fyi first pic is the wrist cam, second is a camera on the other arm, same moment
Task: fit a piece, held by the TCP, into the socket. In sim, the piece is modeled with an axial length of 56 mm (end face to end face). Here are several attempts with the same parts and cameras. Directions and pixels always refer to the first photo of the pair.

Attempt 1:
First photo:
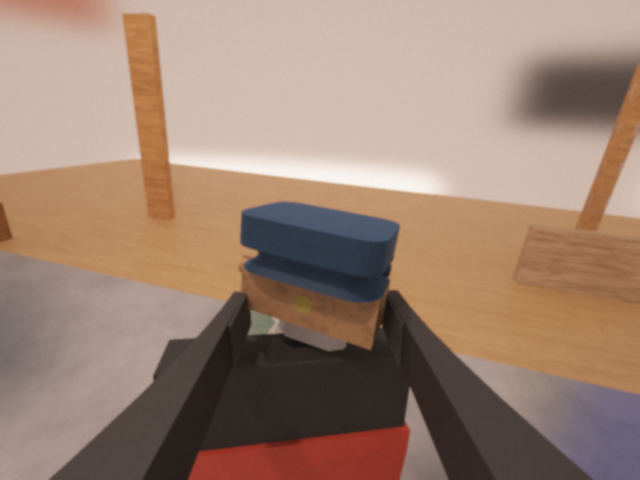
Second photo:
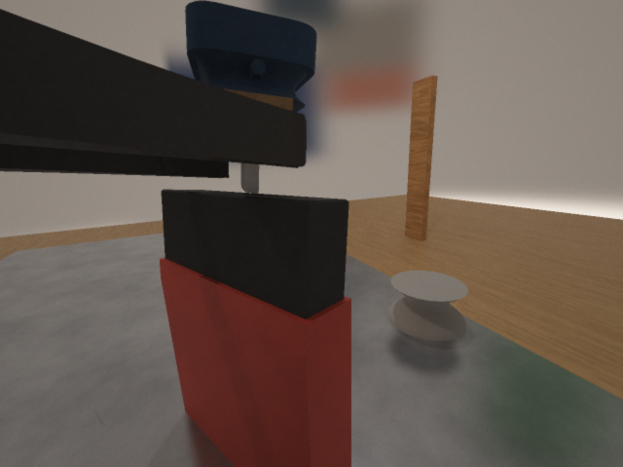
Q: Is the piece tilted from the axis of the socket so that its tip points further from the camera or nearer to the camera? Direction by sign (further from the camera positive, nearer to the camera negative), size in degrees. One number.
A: 1
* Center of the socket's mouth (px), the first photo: (319,340)
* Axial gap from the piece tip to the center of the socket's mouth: 1.9 mm

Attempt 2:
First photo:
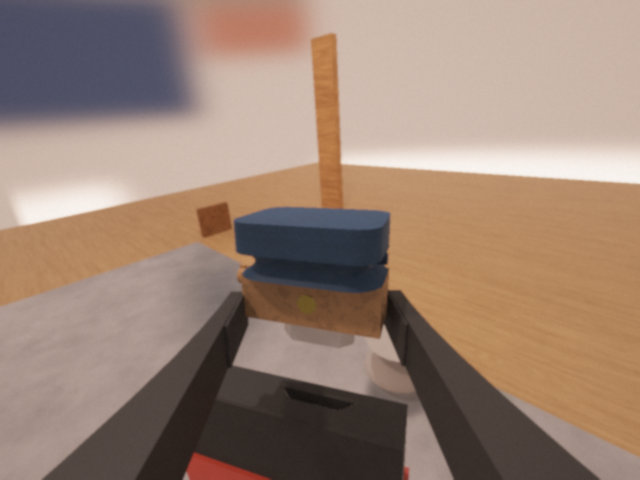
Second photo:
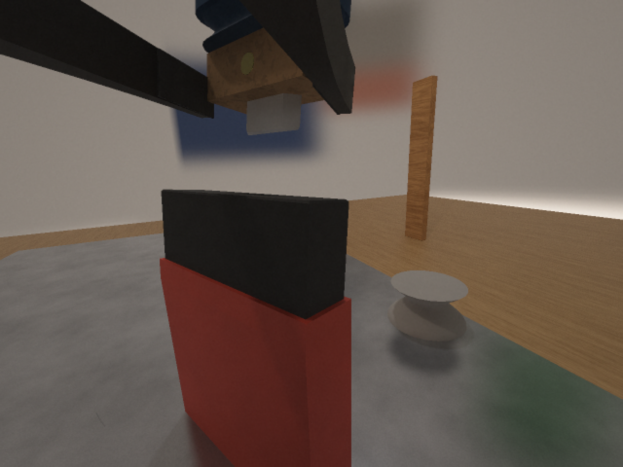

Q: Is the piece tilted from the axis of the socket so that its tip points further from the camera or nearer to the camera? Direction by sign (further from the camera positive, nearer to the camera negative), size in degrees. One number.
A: -2
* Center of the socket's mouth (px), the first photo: (315,397)
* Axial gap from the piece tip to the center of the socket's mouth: 27.0 mm

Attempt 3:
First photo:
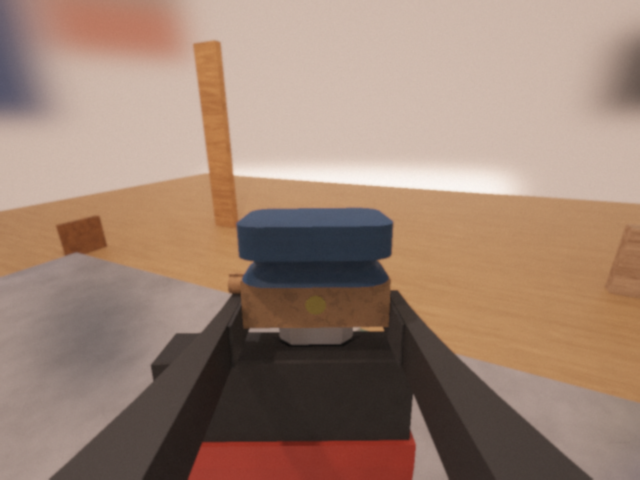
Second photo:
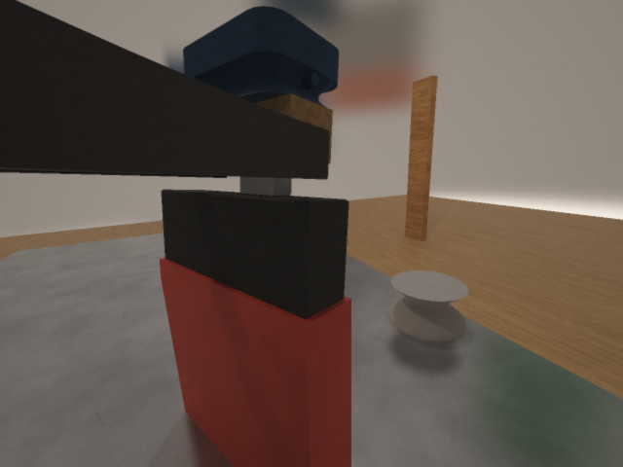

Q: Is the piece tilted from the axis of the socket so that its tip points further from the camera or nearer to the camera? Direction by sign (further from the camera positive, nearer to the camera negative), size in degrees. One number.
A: 0
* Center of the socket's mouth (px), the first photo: (316,341)
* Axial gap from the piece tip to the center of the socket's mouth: 0.1 mm

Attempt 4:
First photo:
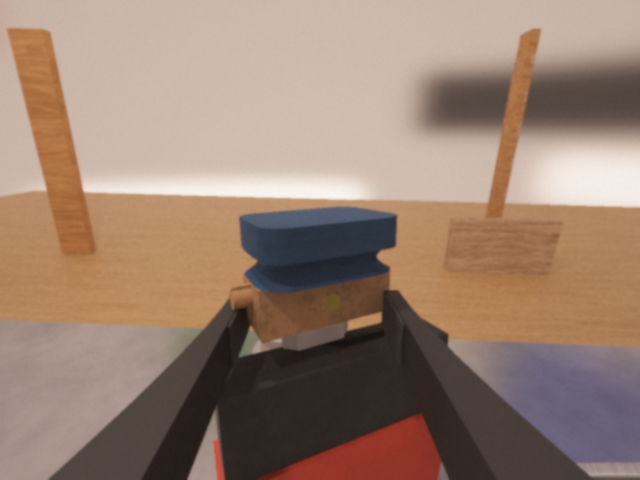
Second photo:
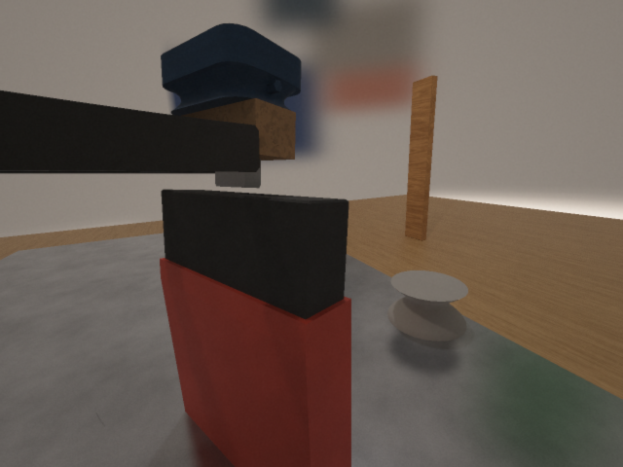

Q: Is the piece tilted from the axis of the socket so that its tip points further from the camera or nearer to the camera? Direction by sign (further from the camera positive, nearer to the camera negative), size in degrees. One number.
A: 0
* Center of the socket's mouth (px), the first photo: (360,337)
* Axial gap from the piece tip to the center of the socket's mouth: 2.7 mm
